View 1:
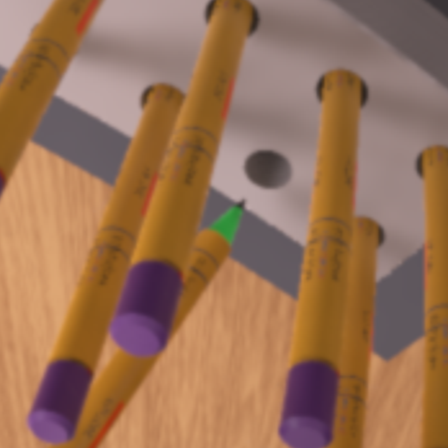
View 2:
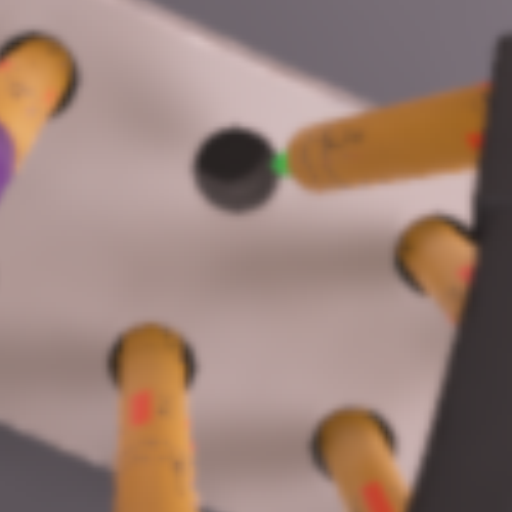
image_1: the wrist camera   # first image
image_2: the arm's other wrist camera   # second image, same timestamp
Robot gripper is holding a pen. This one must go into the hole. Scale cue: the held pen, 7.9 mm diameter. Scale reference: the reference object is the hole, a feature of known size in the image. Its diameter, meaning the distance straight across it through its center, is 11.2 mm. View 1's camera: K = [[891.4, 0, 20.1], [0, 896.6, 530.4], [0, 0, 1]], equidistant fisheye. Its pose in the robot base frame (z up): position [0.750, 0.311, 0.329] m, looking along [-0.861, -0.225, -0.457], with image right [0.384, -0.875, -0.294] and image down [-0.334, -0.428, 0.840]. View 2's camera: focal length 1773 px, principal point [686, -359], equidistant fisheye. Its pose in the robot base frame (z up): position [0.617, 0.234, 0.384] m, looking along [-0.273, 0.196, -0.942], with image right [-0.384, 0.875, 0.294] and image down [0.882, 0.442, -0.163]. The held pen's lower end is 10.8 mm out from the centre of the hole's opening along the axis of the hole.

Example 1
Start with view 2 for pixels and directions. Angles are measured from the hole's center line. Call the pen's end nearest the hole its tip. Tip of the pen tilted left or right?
Left

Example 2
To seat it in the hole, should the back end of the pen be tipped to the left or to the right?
left

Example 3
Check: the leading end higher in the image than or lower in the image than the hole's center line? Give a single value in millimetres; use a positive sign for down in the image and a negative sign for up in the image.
-1.8

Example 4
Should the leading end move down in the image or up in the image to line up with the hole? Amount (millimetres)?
Down, 1.8 mm

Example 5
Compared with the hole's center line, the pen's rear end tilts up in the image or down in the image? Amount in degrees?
Up, 11°

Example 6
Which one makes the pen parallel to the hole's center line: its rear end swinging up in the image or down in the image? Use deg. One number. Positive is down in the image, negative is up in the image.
11
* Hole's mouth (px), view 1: [268, 169]
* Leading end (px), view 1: [244, 200]
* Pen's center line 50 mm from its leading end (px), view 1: [129, 366]
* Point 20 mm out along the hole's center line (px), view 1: [258, 224]
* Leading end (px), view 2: [272, 167]
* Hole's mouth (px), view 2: [236, 170]
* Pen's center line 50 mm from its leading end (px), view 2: [460, 130]
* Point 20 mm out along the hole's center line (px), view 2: [245, 192]
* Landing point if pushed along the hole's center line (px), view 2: [266, 156]
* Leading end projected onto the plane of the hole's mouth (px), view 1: [250, 171]
